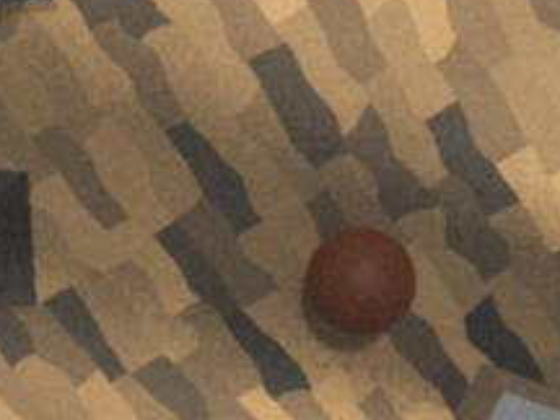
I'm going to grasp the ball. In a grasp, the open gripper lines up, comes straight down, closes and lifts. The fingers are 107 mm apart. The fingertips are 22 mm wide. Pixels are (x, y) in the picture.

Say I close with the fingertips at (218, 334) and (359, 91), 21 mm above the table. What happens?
The fingers miss it, and close on air.
